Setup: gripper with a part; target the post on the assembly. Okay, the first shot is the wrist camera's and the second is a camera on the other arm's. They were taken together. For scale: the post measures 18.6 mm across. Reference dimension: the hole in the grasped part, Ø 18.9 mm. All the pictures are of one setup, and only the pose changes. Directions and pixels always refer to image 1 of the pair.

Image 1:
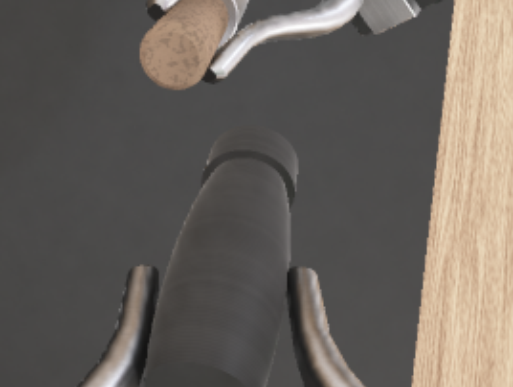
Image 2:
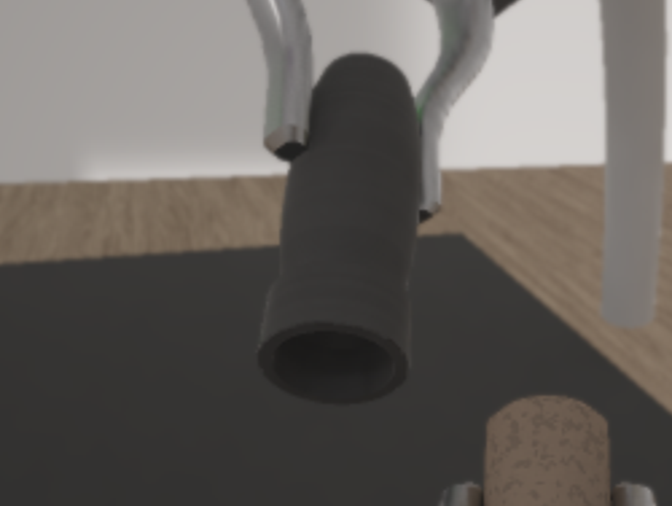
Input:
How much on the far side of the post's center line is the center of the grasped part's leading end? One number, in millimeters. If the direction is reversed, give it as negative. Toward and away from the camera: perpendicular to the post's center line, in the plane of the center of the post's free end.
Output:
+15.6
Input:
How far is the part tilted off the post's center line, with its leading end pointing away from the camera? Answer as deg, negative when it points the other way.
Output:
-6
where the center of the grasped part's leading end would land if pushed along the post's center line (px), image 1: (256, 149)
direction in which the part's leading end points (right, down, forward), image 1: [0.20, -0.55, 0.81]

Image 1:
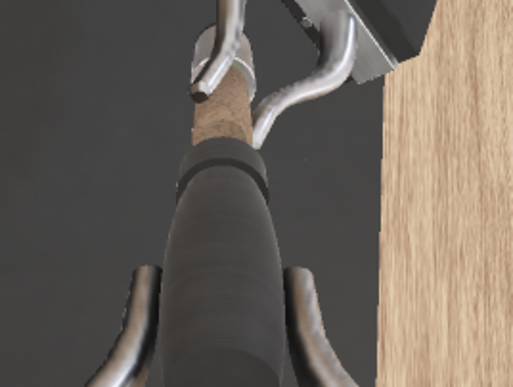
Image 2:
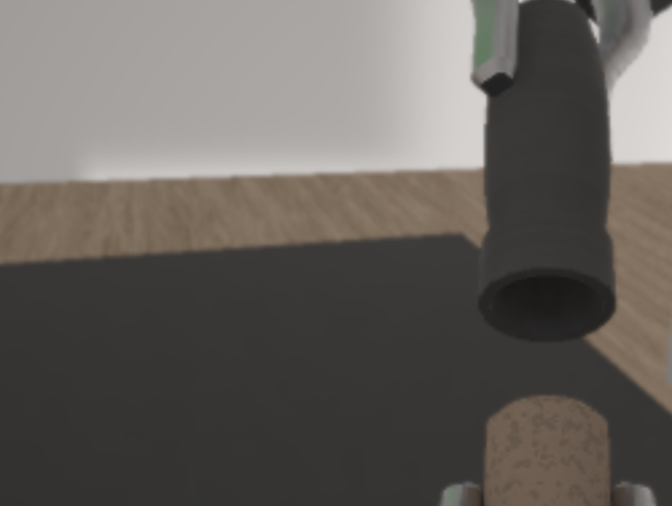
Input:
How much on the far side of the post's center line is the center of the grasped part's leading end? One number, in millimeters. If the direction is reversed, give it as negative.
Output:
0.0
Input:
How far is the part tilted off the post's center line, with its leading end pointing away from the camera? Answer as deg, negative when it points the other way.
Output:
0
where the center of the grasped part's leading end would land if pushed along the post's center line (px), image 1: (222, 141)
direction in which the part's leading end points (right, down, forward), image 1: [0.04, -0.47, 0.88]

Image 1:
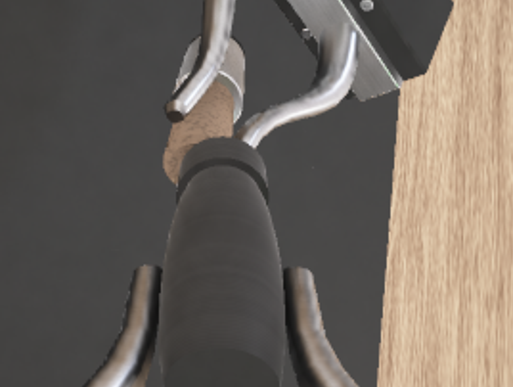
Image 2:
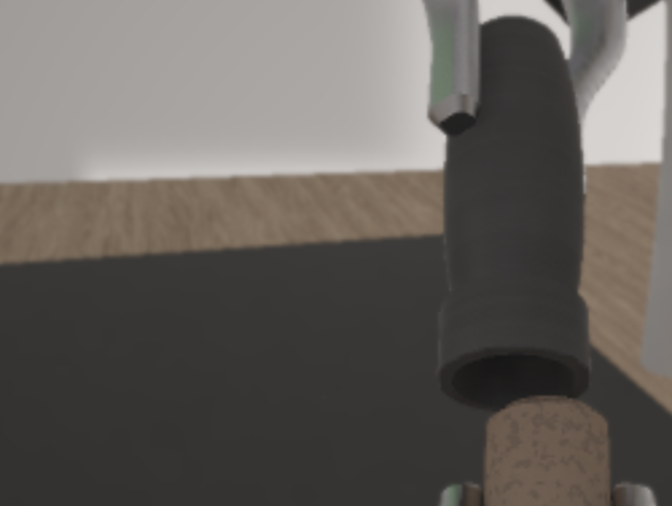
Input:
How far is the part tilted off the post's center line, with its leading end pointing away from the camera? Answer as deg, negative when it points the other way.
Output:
+1
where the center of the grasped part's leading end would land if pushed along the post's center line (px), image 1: (222, 169)
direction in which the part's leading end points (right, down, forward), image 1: [0.04, -0.47, 0.88]

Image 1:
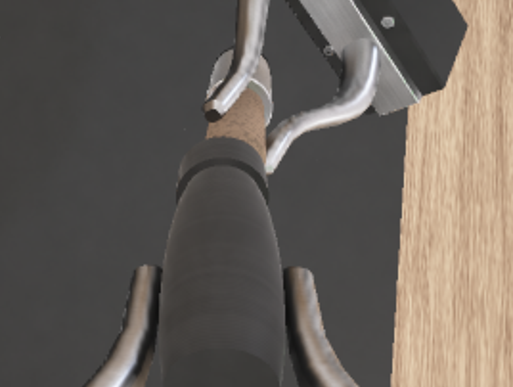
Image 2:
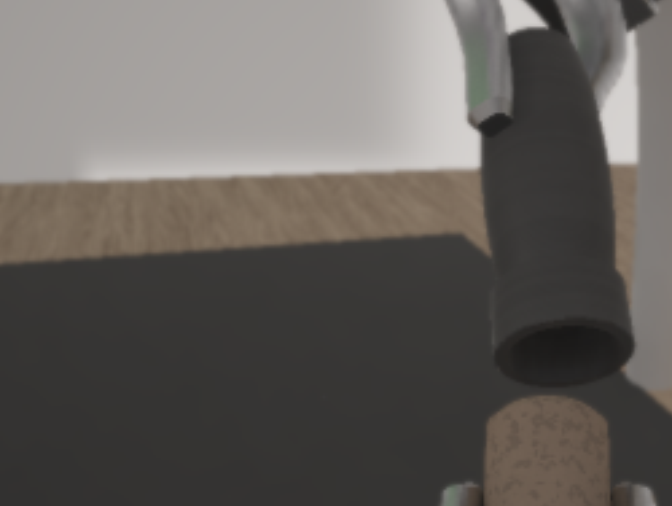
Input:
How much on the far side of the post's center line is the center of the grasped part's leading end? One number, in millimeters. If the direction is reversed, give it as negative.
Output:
-1.3
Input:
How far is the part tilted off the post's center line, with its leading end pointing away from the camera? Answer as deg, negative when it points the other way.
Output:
-3
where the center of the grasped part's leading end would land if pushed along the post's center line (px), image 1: (224, 156)
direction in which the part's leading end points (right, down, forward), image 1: [0.04, -0.47, 0.88]
